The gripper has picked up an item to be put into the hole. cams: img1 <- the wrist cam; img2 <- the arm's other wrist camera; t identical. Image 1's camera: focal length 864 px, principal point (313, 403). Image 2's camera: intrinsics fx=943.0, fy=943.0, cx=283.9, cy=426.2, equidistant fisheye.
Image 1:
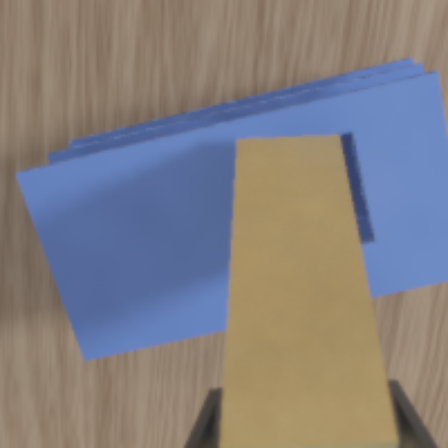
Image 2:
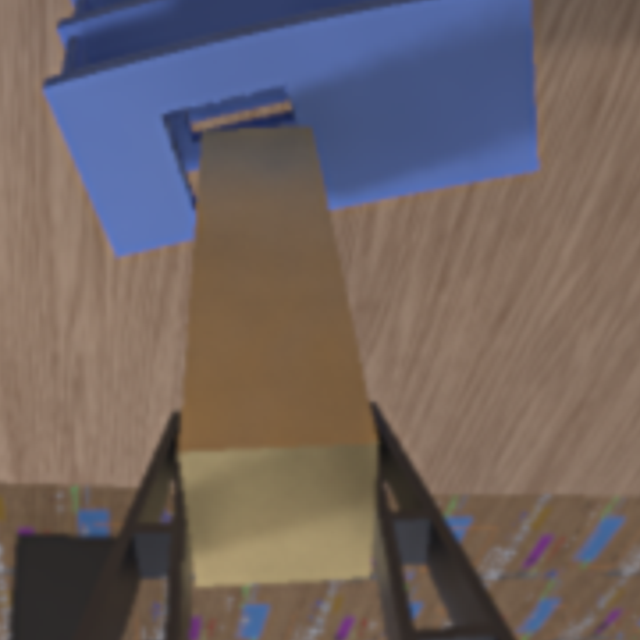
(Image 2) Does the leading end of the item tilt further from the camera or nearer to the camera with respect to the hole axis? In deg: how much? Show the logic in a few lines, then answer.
Leading end at (258, 177)
50 mm back along its center line: (265, 272)
If it were straight, that would be at (274, 315)
The difference has a component of 39.6 px nearer to the camera
At about 3.44 px/mm, that's 39.6 / 3.44 = 11.5 mm
Its tail end leans asin(11.5 / 50) = 13° that way, so its leading end points further from the camera
Answer: 13 degrees further

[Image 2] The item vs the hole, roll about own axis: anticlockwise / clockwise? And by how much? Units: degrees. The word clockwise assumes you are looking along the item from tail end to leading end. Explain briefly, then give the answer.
Across its leading end, its midline runs from (205, 180) to (312, 175)
Matched to the hole, that would run from (207, 189) to (311, 166)
So it's rolled about 11° clockwise
Answer: 11 degrees clockwise

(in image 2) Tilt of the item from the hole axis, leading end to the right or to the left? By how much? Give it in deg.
1 degree right

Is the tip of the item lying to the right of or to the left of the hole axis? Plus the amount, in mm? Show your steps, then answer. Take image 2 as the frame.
Leading end at (258, 177), hole at (238, 150)
Gap along the axis ≈ 4.6 mm
Pushed straight in, it lands at (257, 167)
Its miss has a component of 17.8 px to the right
Scale that way ≈ 3.95 px/mm
Offset = 17.8 / 3.95 = 4.5 mm
Answer: 4.5 mm right

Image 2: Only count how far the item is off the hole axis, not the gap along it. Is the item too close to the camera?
No.

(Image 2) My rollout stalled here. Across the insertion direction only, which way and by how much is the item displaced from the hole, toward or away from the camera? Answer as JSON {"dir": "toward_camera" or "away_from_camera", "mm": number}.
{"dir": "away_from_camera", "mm": 5.9}

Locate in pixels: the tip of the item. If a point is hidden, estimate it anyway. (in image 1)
(290, 184)

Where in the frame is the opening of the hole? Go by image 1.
(308, 201)

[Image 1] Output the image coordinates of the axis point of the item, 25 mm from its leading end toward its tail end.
(293, 227)

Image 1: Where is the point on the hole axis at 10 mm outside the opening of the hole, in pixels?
(308, 209)

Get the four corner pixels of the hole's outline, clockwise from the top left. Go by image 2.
(162, 115), (285, 86), (308, 183), (195, 208)

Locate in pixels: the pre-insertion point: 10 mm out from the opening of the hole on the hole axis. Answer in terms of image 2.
(240, 173)

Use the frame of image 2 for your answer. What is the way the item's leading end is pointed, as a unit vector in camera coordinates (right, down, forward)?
[-0.05, -0.62, 0.78]

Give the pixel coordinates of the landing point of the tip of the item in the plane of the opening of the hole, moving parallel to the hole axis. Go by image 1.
(290, 181)

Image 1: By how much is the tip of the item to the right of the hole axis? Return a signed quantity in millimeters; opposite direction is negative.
-4.9

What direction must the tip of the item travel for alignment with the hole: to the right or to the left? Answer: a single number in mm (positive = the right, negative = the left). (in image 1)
4.9
